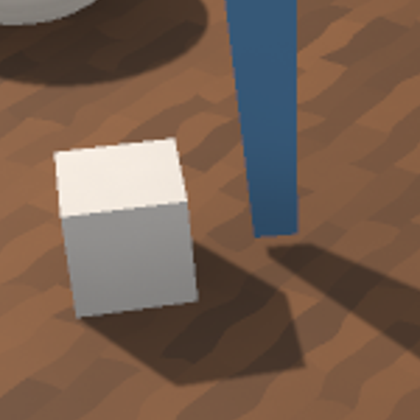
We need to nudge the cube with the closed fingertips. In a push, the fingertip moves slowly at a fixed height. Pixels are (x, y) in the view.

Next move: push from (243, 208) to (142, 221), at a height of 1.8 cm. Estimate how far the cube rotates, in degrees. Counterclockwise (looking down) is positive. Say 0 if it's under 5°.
0
